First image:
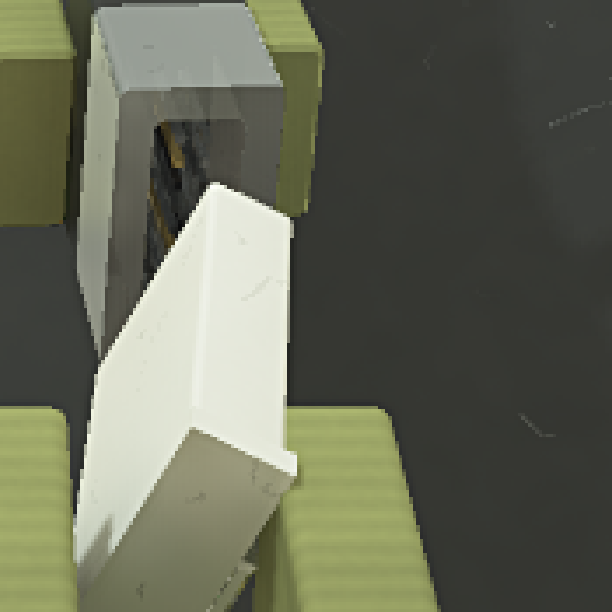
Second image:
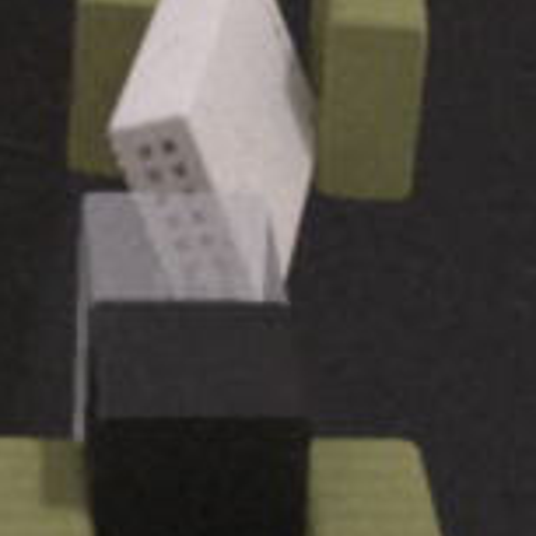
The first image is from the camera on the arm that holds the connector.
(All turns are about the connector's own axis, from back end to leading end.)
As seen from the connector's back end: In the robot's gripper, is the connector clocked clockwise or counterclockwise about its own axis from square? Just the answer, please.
clockwise
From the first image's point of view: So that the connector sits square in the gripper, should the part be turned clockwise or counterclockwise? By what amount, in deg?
24° counterclockwise
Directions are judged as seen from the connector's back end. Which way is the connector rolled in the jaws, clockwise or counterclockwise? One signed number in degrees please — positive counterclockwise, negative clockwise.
-24
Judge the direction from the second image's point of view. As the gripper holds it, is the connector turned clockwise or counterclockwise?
counterclockwise
